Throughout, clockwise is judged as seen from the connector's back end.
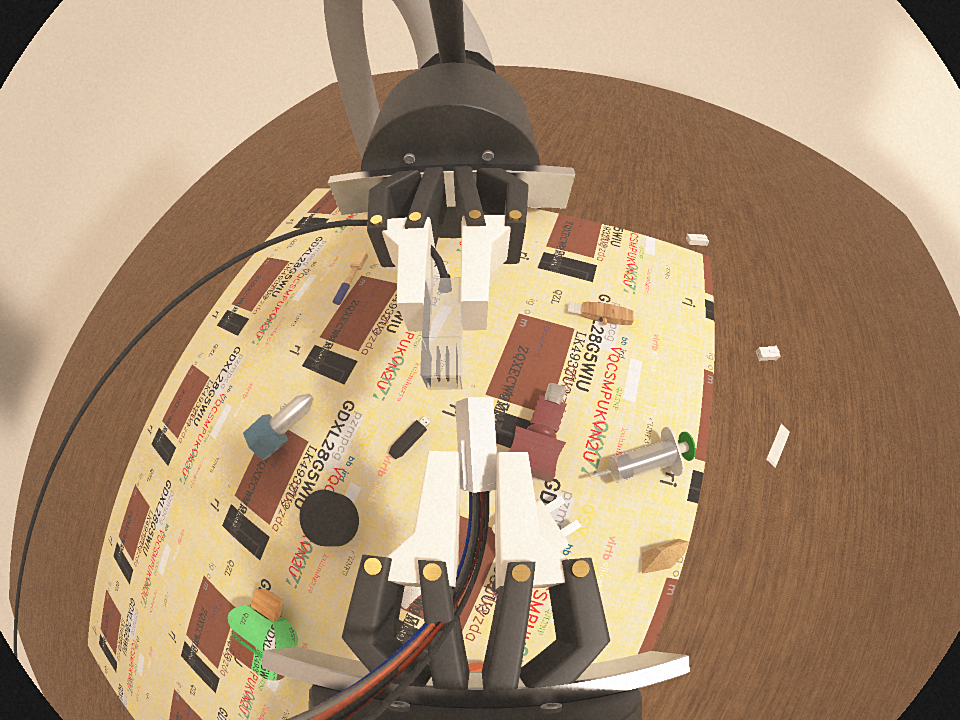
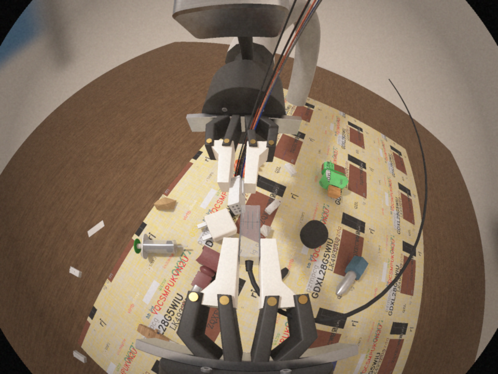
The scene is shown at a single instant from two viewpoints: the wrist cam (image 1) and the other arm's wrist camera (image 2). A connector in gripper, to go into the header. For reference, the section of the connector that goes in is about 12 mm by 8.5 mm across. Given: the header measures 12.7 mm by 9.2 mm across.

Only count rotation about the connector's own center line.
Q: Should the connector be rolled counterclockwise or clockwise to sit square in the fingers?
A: counterclockwise
